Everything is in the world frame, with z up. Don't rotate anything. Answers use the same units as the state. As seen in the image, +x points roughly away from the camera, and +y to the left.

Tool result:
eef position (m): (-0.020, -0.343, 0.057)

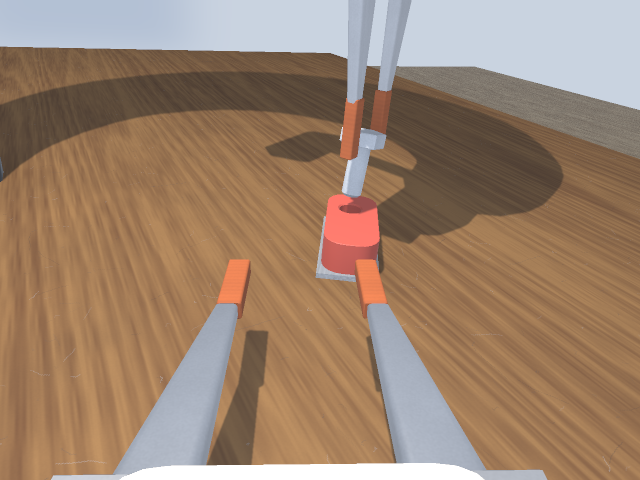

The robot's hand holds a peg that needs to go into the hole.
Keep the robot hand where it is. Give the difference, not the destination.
(0.000, 0.000, 0.000)
